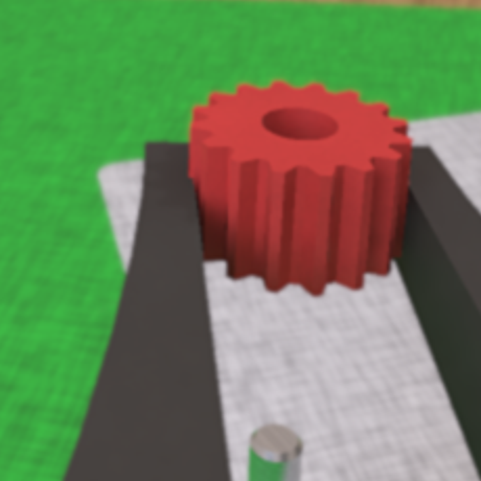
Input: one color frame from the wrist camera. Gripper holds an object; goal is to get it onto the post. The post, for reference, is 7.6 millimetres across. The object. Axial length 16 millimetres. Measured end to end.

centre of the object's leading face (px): (292, 234)
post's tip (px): (276, 438)
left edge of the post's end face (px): (255, 435)
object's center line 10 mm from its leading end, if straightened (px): (296, 167)
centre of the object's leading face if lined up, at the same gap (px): (289, 241)
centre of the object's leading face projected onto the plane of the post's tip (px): (279, 429)
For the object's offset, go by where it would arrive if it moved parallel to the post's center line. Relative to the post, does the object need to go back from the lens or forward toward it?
Forward toward the lens, 2 mm.
